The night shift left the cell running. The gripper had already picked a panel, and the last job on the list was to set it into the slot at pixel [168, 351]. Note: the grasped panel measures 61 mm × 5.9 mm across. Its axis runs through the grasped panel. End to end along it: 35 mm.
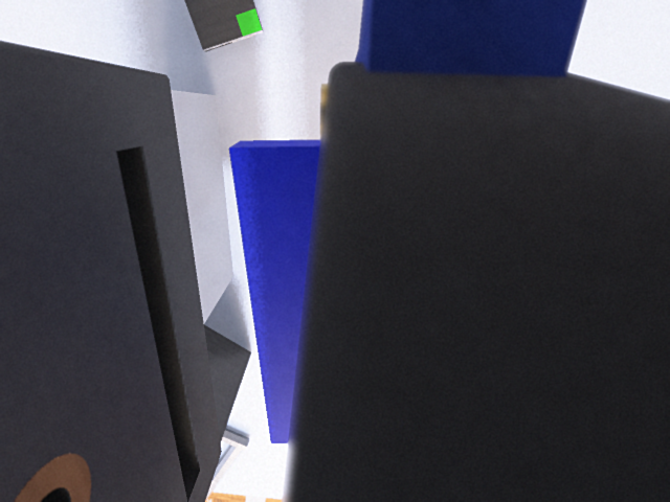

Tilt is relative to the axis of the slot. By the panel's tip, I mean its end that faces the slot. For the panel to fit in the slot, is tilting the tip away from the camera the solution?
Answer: No
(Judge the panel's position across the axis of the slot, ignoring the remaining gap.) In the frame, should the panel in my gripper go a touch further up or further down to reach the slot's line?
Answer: down
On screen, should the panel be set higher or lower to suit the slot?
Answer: lower
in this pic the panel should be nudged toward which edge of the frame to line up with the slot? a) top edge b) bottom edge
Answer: b
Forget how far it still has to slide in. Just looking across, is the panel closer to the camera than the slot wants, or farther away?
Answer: farther away
